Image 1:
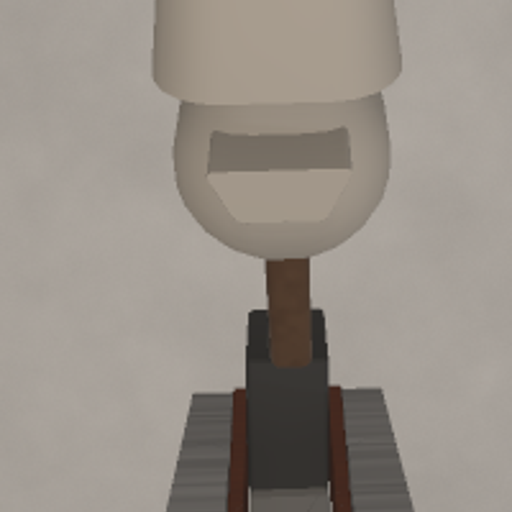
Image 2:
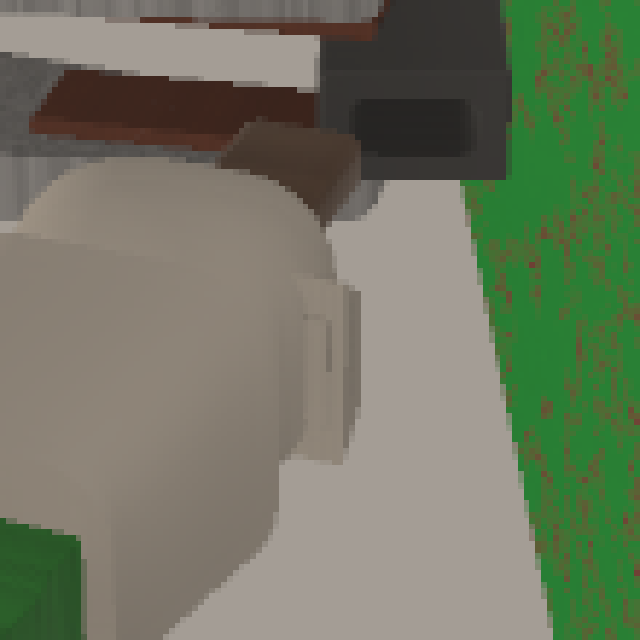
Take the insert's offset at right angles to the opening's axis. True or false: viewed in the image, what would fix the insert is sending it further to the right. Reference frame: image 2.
True
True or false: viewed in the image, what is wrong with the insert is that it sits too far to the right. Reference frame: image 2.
False
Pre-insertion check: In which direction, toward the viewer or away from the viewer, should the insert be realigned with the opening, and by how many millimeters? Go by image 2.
Toward the viewer, 0.7 mm
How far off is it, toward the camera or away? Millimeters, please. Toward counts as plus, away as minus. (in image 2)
-0.7 mm
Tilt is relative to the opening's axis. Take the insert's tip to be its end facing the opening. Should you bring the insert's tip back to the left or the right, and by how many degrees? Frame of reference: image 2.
The left, 18°
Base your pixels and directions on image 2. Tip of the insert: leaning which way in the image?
Right
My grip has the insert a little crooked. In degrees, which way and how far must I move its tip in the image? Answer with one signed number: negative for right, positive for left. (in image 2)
18°
